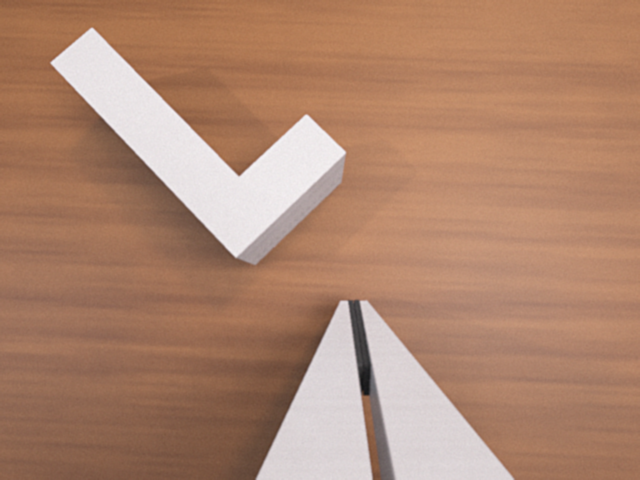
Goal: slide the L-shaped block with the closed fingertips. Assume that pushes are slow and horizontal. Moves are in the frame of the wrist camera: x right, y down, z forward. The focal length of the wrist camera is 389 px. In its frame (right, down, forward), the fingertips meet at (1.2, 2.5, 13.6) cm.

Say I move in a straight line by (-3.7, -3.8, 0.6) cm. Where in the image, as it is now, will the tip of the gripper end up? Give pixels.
(249, 204)

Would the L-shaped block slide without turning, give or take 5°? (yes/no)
yes
